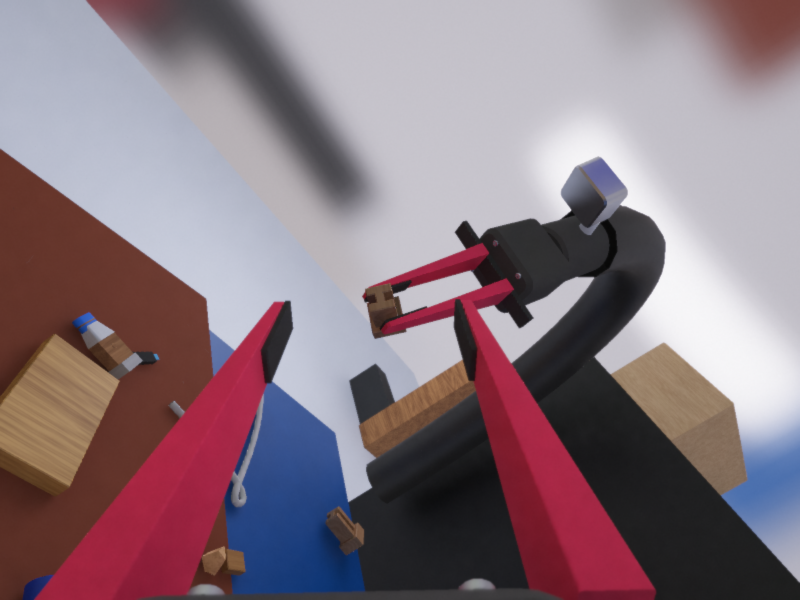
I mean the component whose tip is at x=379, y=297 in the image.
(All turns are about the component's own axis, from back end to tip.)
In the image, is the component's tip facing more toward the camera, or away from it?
toward
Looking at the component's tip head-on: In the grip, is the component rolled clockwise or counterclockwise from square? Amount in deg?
18° clockwise
